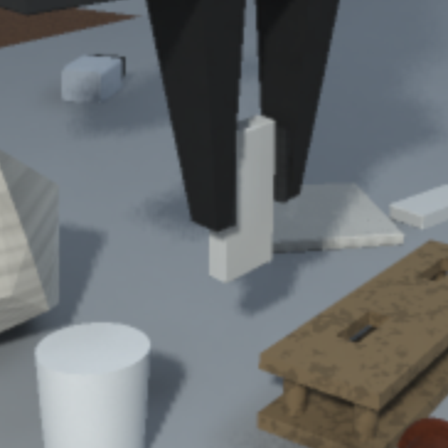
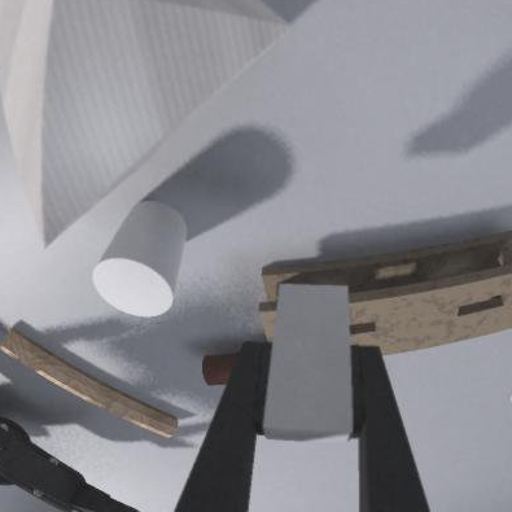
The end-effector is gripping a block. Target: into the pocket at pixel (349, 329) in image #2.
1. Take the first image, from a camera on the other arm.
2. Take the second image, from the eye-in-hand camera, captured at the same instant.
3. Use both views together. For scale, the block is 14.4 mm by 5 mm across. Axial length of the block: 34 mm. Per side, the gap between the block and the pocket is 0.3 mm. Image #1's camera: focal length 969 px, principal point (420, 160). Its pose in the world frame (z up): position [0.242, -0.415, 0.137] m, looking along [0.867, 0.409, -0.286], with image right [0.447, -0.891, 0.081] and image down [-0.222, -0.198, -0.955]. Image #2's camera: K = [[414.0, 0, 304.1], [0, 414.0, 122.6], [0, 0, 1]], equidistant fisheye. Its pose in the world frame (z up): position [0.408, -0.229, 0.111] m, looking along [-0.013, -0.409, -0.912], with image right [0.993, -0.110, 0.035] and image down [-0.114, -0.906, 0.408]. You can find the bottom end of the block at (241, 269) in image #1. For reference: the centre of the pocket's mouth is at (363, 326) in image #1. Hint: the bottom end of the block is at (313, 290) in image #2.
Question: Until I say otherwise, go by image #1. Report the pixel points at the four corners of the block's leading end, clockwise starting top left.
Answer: (212, 277), (255, 256), (268, 261), (226, 283)
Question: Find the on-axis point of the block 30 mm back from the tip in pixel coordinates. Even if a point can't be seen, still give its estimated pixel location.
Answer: (242, 142)
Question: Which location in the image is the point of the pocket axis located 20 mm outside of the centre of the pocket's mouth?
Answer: (369, 241)
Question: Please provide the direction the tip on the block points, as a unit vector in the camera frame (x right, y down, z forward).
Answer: [-0.08, 0.93, 0.37]
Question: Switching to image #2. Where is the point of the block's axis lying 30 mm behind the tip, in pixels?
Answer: (308, 417)
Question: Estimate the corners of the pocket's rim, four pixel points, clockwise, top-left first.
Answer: (321, 326), (376, 319), (376, 331), (323, 337)
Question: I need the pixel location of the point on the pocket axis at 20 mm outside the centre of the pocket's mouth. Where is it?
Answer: (358, 390)
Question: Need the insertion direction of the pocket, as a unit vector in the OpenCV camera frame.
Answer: [-0.03, -0.41, 0.91]
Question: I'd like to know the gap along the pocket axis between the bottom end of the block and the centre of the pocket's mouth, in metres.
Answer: 0.0089 m
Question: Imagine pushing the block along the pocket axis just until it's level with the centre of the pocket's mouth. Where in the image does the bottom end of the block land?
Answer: (311, 263)
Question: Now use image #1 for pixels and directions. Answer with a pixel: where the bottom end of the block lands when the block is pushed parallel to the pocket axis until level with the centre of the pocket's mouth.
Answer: (240, 306)
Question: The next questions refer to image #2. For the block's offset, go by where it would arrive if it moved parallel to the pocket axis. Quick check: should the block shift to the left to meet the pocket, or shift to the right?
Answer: It should shift to the right.
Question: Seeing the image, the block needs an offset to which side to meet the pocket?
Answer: The right
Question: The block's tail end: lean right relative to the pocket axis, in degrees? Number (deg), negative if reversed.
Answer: -5
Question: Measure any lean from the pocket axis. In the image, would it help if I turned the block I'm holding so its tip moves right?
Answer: No
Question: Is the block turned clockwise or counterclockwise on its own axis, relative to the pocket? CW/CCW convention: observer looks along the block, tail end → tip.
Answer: clockwise
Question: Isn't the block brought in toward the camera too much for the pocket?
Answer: Yes
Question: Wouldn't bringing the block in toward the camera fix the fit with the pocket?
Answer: No
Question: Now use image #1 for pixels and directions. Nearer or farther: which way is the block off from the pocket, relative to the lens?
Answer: Farther
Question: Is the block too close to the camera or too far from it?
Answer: Too far
